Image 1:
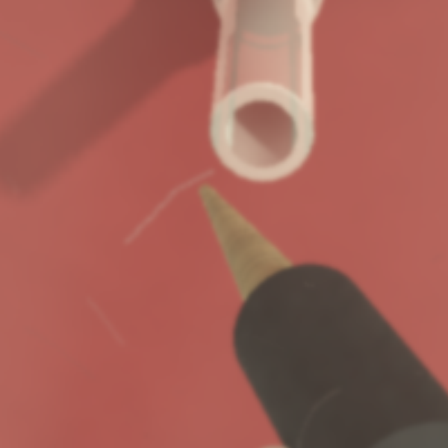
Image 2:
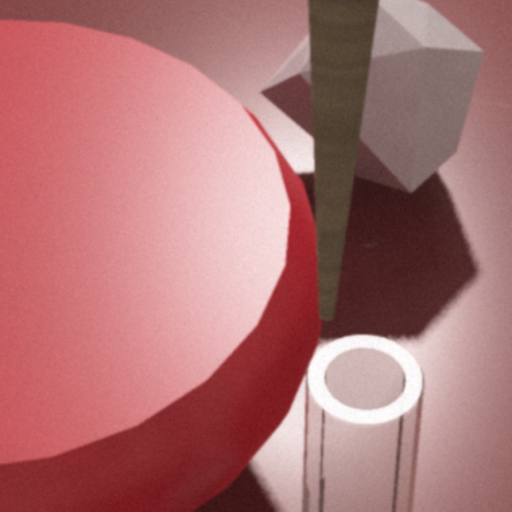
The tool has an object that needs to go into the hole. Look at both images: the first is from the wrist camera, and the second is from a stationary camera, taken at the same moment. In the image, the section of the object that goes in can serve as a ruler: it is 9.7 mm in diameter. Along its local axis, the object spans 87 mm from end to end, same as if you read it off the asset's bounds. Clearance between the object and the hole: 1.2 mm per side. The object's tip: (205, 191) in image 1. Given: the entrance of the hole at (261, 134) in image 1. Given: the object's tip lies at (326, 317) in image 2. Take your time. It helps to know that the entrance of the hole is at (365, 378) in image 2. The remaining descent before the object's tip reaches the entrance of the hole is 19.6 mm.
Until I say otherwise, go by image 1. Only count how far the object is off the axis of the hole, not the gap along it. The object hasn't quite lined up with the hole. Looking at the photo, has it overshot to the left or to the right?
It has overshot to the left.
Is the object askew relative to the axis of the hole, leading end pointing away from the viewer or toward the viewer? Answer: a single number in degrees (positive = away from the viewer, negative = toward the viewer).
14
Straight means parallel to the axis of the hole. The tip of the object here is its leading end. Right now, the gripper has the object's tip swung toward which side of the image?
Left
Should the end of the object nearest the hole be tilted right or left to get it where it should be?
right
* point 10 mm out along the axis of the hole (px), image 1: (260, 165)
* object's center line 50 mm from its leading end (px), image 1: (300, 329)
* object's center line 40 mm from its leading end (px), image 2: (341, 40)
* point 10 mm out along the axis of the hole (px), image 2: (367, 332)
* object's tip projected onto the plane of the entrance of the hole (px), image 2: (322, 408)
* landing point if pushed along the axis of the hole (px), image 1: (212, 127)
